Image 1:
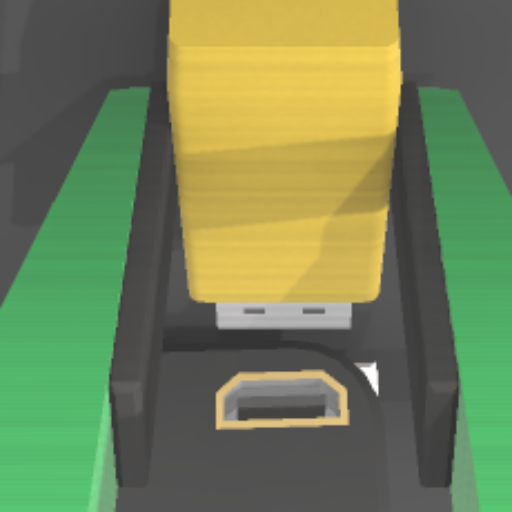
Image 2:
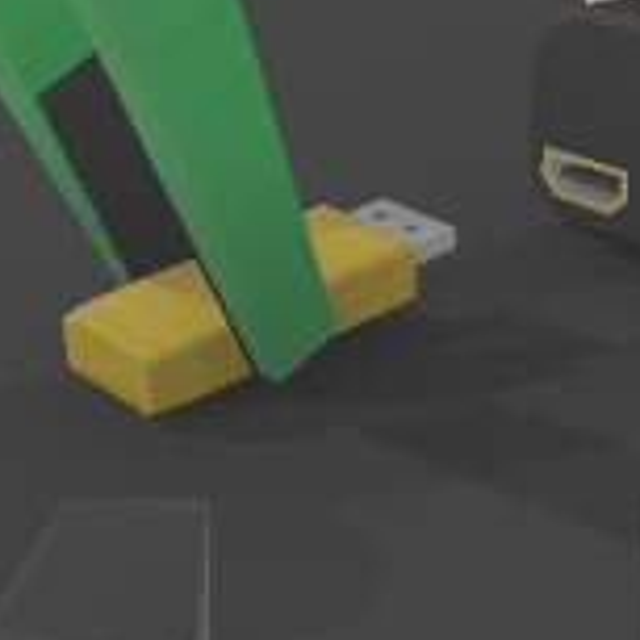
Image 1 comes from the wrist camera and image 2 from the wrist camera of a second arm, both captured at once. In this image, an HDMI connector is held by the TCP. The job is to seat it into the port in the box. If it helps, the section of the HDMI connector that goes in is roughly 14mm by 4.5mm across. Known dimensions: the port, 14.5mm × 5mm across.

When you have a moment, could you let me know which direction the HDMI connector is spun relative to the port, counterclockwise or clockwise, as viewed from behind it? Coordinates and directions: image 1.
Clockwise

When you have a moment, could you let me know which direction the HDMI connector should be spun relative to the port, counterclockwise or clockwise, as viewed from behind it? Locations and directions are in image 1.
Counterclockwise

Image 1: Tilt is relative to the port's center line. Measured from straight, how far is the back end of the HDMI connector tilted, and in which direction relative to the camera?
7°, away from the camera

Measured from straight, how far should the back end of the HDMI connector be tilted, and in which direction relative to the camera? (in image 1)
7°, toward the camera
